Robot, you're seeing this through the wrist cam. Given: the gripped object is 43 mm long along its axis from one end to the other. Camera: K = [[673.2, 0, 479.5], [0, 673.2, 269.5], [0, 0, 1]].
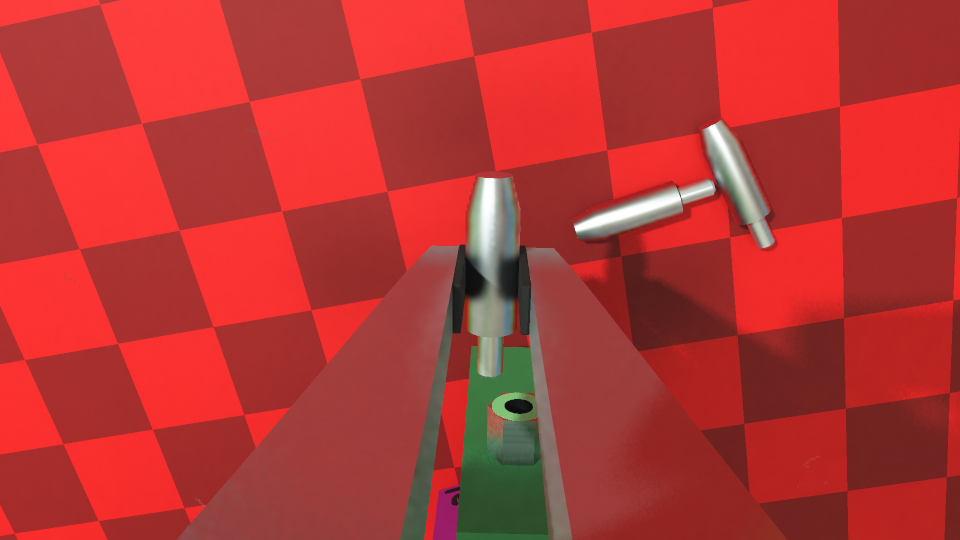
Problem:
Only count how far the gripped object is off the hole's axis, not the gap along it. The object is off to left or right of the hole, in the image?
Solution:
Left
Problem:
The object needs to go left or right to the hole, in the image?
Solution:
Right
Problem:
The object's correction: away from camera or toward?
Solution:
Toward the camera.
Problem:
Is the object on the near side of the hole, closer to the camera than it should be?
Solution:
No
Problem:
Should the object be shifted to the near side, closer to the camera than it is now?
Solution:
Yes
